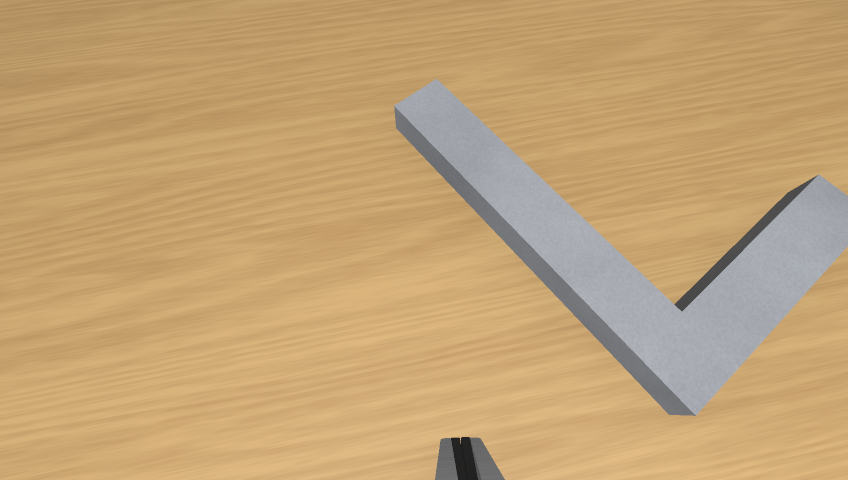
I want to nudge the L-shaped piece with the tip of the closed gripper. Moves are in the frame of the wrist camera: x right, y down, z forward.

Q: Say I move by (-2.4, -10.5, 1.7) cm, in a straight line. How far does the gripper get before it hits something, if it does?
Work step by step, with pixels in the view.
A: Path of the gripper's tip: (460, 445) to (375, 64)
Height above the table: 0.5 cm to 2.8 cm
Nothing is in the way.
Answer: All the way

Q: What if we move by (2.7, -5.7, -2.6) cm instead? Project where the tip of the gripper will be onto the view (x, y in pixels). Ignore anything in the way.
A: (611, 215)
